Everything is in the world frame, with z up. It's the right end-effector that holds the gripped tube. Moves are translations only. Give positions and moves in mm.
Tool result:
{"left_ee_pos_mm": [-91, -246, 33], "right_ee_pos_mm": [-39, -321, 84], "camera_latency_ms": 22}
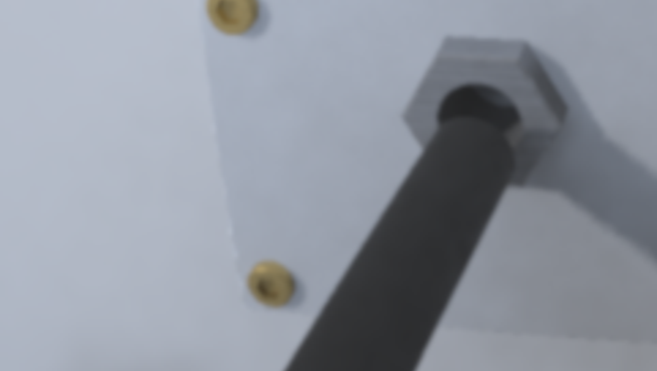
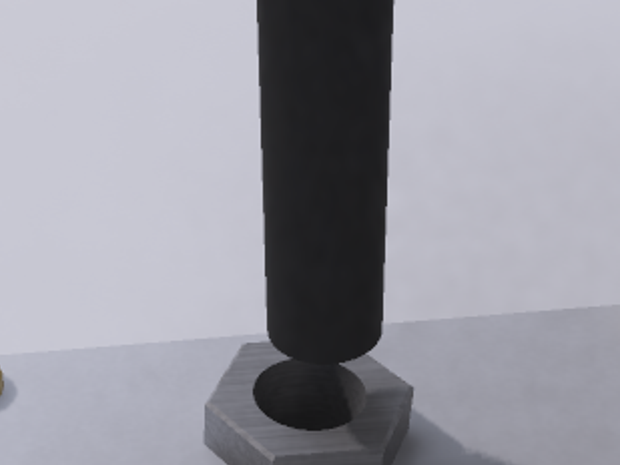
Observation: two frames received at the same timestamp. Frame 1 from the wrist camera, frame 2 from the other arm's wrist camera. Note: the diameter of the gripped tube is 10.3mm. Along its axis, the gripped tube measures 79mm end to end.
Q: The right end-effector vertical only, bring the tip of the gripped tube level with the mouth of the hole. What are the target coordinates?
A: [-39, -321, 76]
